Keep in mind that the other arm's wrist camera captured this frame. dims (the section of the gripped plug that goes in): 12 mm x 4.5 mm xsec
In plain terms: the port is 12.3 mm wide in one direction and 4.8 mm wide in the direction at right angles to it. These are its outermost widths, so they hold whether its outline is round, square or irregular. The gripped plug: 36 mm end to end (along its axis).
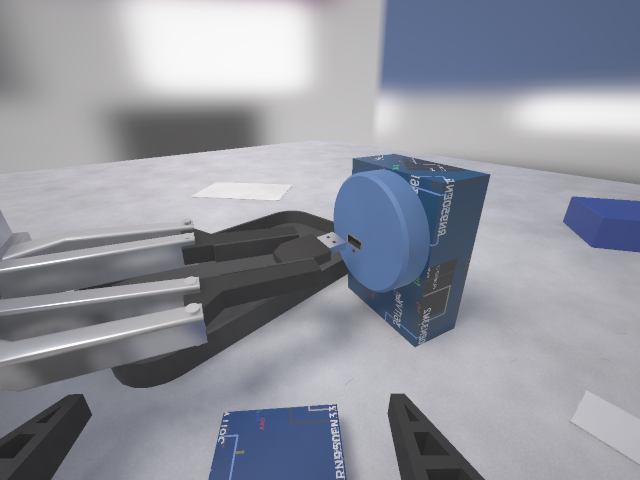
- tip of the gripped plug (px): [339, 240]
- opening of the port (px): [354, 242]
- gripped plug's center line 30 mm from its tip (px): [290, 257]
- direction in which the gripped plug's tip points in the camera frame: [0.82, -0.29, 0.49]
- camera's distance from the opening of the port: 16.7 cm
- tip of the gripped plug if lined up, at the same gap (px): [340, 245]
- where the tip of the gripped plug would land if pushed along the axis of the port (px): [353, 236]

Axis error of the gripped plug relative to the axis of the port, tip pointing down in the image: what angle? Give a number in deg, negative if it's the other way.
-5

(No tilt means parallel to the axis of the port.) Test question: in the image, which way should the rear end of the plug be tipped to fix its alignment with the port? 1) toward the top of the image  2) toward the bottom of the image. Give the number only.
1

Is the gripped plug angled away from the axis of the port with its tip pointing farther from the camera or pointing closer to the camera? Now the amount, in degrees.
farther, 4 degrees

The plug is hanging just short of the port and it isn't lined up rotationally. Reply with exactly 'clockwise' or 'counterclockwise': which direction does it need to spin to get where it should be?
counterclockwise
